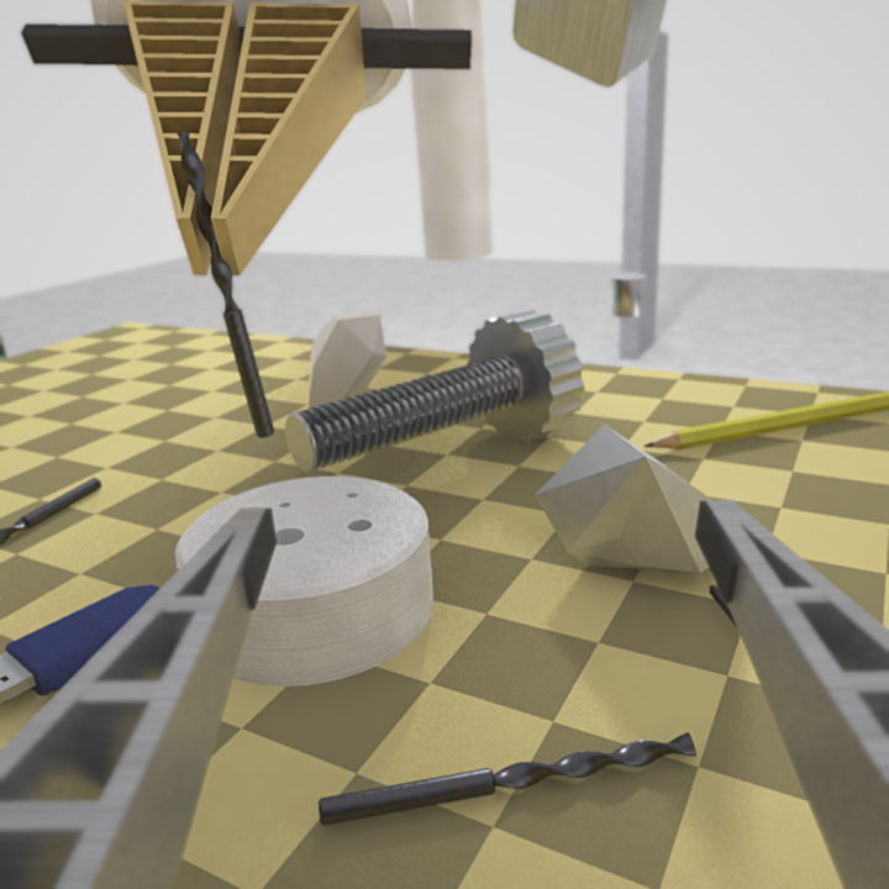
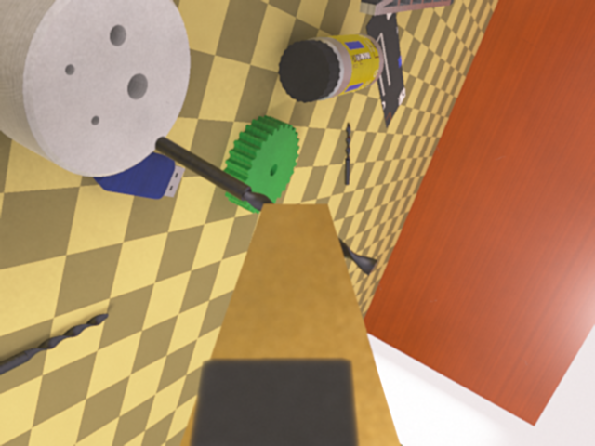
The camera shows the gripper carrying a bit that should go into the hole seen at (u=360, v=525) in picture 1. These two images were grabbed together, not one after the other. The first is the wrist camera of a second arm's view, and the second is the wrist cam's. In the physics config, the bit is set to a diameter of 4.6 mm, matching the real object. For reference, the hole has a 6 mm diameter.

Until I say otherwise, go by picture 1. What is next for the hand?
Swing the bit's rear end 6° to the right, pivoting on its leading end. Move the bit 19.8 mm to the right and 13.7 mm nearer to the camera. Then push it straight in.
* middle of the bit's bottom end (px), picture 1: (266, 435)
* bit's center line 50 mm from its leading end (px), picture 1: (209, 228)
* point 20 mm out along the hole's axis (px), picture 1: (352, 450)
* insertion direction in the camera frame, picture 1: [0.06, 0.92, 0.38]
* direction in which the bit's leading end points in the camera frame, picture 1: [0.16, 0.91, 0.38]
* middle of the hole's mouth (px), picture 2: (118, 35)
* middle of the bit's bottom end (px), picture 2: (159, 142)
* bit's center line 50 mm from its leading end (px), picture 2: (304, 228)
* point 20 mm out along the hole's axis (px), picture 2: (170, 56)
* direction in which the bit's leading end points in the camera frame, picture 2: [-0.83, -0.49, 0.28]
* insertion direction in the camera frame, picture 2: [-0.83, -0.41, 0.37]
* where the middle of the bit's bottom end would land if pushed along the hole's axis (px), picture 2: (107, 117)
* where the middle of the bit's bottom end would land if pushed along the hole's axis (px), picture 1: (277, 512)
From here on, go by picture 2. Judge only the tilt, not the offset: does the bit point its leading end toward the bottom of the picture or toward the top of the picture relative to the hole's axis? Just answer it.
up
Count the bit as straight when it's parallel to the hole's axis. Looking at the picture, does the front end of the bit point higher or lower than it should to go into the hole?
higher
